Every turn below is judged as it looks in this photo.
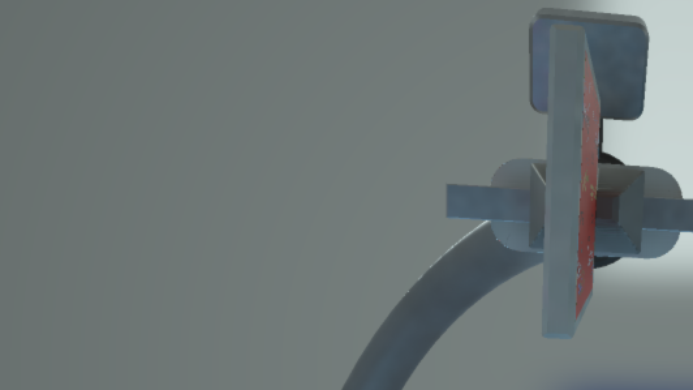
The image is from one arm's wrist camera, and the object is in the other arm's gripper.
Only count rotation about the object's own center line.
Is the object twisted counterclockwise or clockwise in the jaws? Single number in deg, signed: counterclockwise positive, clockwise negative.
0

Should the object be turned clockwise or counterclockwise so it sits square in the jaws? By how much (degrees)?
0°
